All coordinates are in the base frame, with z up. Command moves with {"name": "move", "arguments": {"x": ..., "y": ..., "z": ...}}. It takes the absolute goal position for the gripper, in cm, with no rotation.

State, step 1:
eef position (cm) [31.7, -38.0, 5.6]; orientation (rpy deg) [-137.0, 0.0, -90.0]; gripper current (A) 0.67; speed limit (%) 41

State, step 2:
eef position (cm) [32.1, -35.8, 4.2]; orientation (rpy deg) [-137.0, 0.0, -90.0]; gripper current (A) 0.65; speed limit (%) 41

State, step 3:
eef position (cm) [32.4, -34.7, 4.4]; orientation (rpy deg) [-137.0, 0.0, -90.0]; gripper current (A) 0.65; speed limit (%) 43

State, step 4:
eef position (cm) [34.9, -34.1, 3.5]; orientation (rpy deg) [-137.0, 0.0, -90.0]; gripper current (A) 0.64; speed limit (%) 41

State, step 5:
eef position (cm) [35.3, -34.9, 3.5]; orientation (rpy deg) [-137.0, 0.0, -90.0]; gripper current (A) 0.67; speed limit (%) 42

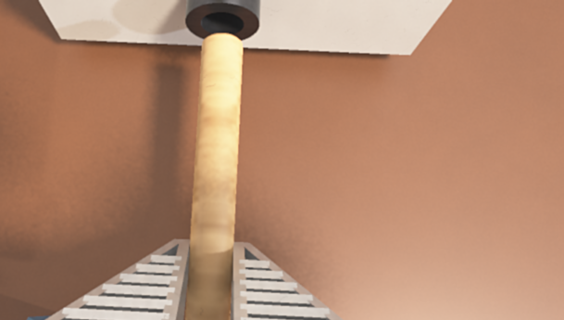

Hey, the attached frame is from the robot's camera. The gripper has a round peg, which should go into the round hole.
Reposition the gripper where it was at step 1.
{"name": "move", "arguments": {"x": 31.7, "y": -38.0, "z": 5.6}}
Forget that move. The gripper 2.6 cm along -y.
{"name": "move", "arguments": {"x": 35.3, "y": -37.5, "z": 3.5}}
